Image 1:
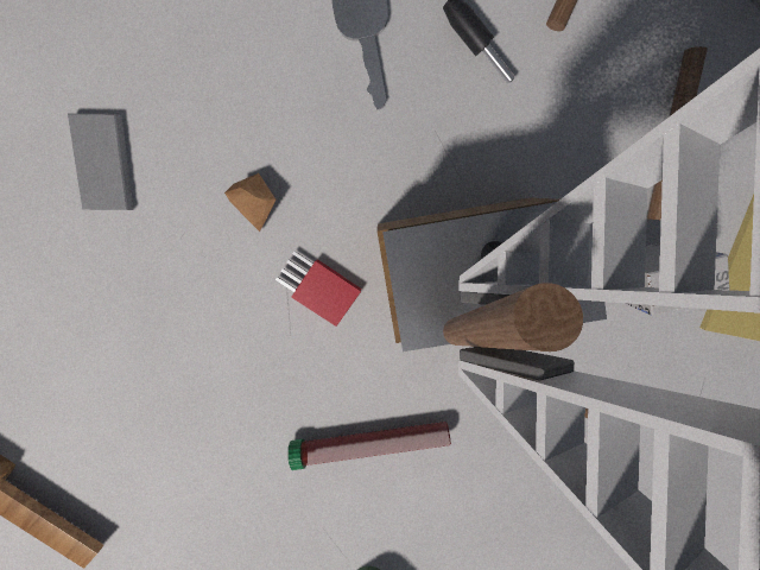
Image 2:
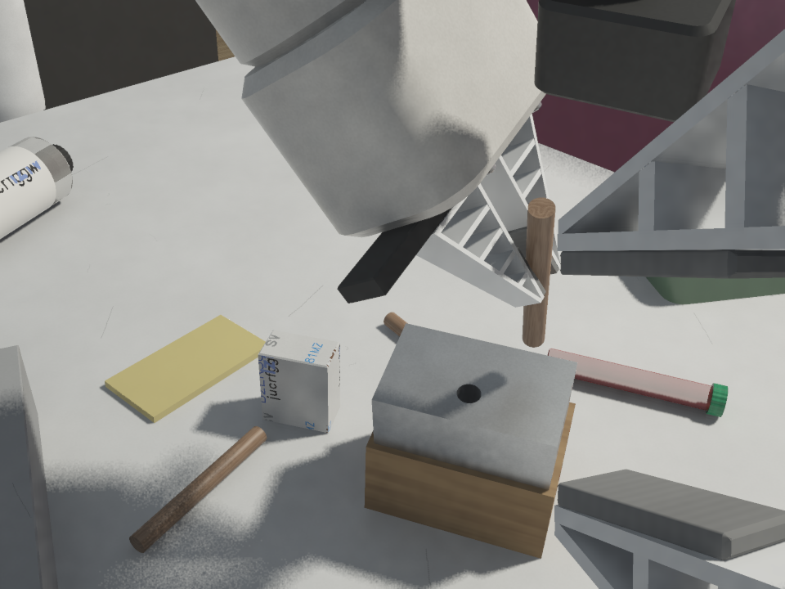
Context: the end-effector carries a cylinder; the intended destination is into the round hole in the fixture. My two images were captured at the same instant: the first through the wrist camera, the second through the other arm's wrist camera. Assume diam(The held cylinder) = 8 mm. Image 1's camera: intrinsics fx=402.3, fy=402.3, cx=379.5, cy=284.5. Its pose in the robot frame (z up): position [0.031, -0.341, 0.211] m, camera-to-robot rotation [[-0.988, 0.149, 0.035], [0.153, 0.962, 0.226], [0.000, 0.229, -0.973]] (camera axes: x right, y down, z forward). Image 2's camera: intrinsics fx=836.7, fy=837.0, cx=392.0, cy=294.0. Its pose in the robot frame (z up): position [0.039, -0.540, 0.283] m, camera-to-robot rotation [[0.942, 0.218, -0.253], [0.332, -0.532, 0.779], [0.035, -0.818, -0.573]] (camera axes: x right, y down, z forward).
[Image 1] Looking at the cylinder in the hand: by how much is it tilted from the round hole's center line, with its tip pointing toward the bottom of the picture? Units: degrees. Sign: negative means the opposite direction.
12
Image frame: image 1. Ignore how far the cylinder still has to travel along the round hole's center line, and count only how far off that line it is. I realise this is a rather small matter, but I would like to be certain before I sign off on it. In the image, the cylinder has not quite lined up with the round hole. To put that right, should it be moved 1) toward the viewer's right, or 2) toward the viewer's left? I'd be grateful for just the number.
1
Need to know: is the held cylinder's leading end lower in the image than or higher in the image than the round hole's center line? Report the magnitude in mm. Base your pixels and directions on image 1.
22.4 mm lower
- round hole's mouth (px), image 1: (494, 254)
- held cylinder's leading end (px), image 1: (456, 331)
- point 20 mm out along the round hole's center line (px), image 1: (513, 254)
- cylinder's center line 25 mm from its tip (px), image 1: (473, 328)
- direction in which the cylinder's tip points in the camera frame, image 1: [0.04, 0.14, 0.99]
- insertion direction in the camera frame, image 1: [0.03, -0.07, 1.00]
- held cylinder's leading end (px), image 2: (533, 338)
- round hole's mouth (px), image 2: (469, 393)
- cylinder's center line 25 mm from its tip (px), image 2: (536, 298)
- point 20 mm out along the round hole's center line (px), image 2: (471, 356)
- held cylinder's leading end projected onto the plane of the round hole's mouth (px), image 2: (529, 365)
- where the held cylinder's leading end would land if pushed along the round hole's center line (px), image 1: (449, 323)
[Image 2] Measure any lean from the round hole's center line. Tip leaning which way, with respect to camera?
Away from the camera.
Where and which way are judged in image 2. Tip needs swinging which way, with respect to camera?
Toward the camera.
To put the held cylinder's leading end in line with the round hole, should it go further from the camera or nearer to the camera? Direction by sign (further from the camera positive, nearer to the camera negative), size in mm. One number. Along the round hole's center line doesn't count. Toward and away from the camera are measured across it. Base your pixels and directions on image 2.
-16.8
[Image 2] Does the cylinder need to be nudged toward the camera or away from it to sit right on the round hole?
Toward it
